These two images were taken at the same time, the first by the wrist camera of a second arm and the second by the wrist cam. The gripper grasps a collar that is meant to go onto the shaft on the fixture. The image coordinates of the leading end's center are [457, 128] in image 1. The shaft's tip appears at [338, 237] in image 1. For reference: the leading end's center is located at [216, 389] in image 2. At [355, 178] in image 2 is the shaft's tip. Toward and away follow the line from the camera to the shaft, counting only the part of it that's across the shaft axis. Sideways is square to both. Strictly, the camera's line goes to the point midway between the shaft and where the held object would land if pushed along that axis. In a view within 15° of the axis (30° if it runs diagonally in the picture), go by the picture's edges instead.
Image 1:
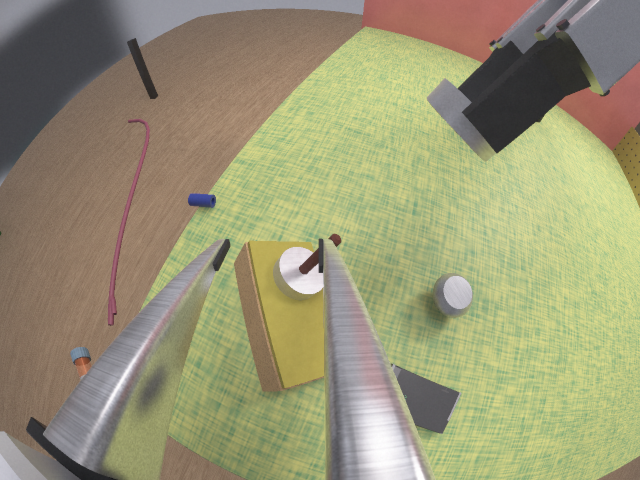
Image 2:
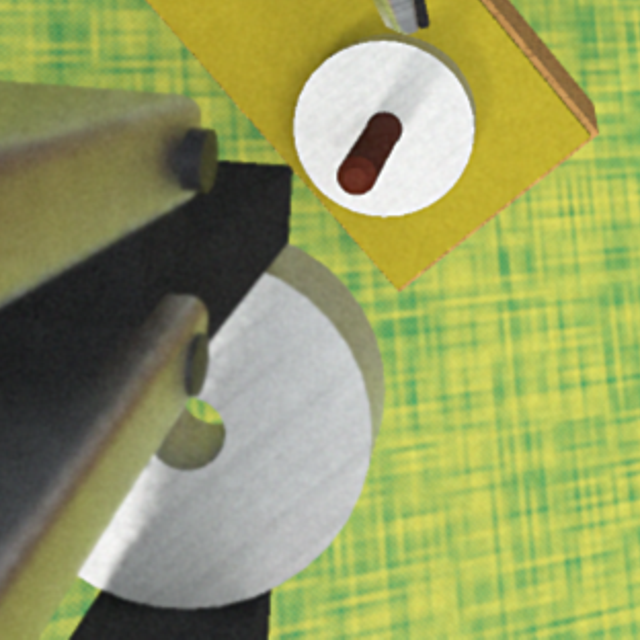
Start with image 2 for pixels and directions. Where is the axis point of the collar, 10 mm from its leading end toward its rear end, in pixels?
[193, 423]
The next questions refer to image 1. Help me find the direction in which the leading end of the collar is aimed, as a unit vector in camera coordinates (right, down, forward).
[-0.49, 0.50, 0.71]
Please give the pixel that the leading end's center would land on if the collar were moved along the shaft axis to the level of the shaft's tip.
[343, 237]
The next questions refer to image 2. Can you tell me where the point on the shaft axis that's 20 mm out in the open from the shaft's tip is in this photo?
[338, 207]
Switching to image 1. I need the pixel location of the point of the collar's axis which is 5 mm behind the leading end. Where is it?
[465, 121]
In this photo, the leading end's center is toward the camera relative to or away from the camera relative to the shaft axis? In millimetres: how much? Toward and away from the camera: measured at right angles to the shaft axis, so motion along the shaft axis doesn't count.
Away, 3 mm
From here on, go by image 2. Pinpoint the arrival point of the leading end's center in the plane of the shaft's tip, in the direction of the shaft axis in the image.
[337, 192]
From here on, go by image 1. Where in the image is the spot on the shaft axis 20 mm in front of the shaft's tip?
[358, 217]
